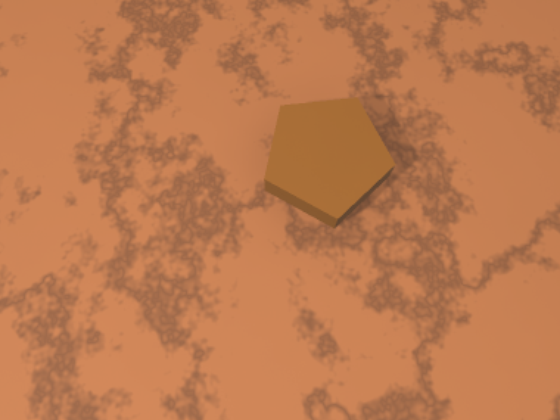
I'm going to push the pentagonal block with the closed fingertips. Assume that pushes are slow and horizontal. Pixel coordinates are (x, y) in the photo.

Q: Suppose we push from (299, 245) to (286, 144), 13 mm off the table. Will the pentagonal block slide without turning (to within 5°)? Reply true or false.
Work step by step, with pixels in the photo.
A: In the photo, it goes mostly up.
The center of mass is at (325, 158).
The push's line passes left of the center of mass.
Pushing up, left of the center of mass, turns it clockwise.
Answer: false
